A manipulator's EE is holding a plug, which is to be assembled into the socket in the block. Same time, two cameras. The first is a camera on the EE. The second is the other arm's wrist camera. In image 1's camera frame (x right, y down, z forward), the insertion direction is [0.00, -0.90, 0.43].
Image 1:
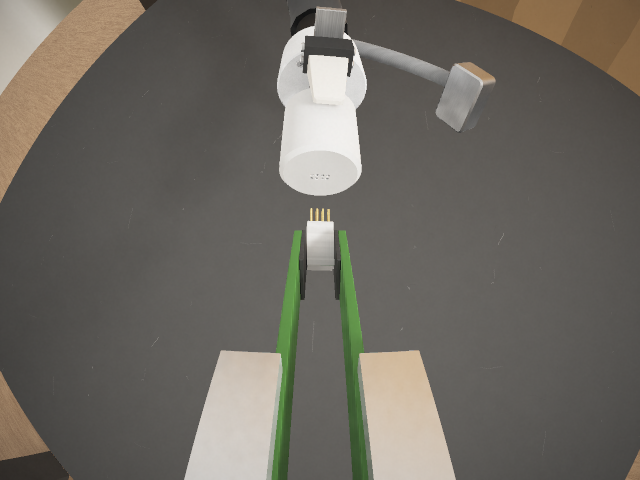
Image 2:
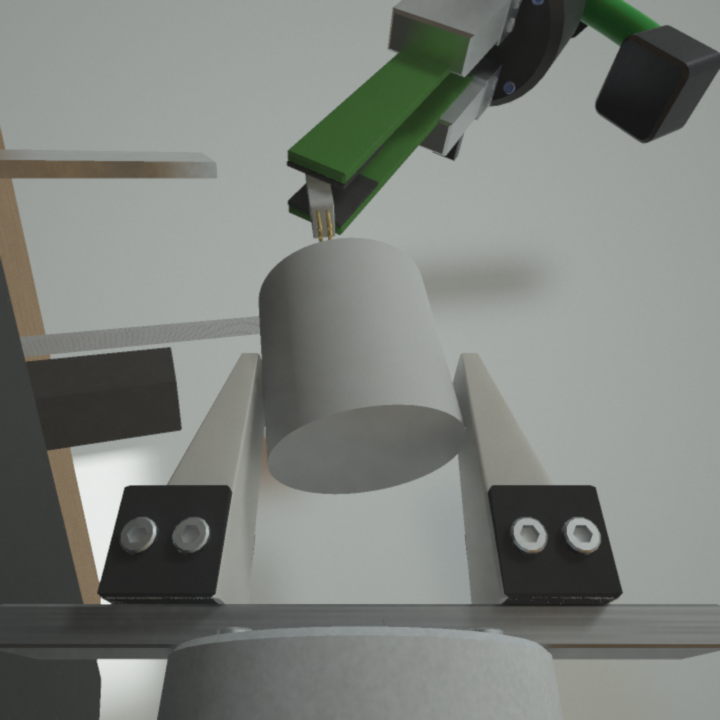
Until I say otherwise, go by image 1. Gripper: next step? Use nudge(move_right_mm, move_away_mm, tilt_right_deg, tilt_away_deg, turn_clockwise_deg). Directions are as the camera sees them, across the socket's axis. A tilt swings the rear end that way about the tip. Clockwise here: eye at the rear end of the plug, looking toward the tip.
nudge(0.0, 0.1, 0, 0, 0)
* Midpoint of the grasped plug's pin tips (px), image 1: [319, 210]
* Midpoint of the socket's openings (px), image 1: [319, 176]
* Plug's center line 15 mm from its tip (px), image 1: [319, 241]
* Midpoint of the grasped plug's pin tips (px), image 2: [326, 240]
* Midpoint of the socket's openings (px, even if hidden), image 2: [334, 294]
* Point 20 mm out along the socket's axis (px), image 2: [325, 237]
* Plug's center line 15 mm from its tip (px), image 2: [320, 202]
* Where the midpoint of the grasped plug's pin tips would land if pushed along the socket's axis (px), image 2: [335, 294]
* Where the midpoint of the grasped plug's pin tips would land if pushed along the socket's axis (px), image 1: [319, 176]
